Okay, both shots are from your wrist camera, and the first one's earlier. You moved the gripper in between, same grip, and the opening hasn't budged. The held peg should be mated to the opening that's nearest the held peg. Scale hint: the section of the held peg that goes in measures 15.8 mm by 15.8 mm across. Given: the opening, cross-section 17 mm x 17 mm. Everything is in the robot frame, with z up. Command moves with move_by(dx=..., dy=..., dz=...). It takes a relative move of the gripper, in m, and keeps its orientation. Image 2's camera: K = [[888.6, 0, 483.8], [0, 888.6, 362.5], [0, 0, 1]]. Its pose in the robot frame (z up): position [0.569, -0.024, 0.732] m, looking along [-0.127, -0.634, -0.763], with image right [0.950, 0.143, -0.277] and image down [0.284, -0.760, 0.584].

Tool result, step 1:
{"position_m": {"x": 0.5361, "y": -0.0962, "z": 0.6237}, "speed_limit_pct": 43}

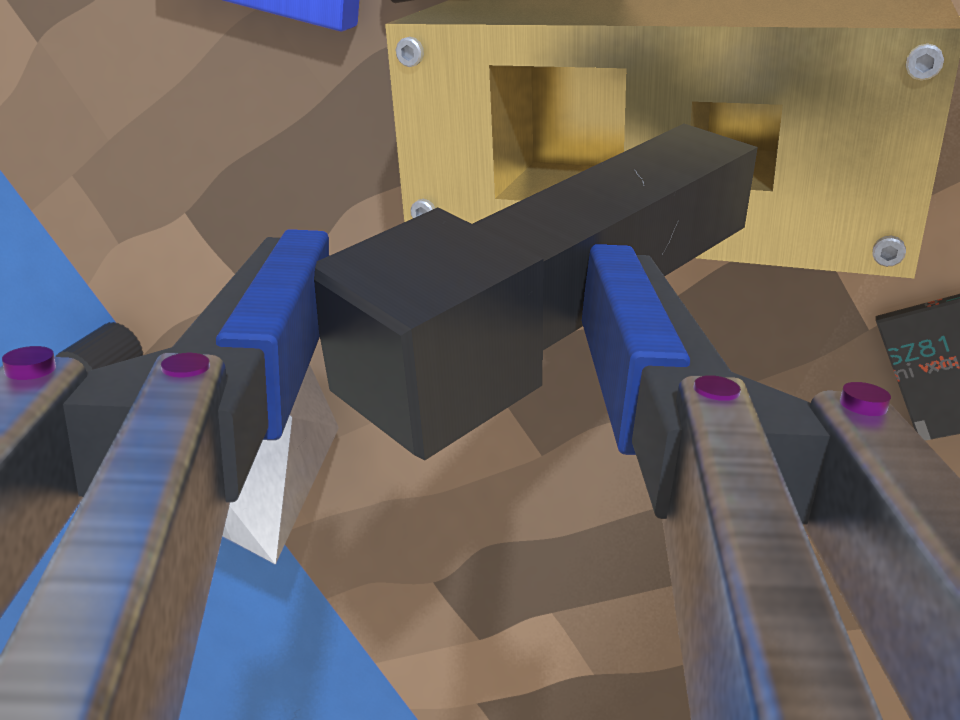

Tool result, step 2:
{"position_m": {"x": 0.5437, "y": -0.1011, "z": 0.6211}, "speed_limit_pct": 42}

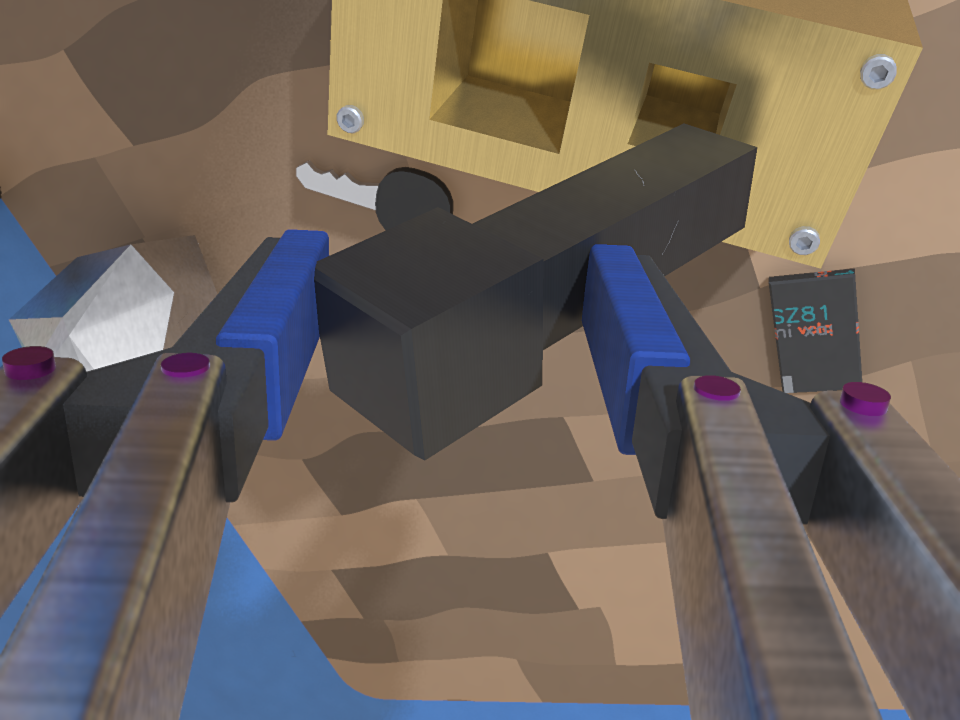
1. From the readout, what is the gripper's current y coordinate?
-0.1011 m

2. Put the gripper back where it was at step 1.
move_by(dx=-0.0076, dy=0.0049, dz=0.0026)

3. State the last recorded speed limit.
42%

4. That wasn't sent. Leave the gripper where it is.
move_by(dx=0.0000, dy=0.0000, dz=0.0000)
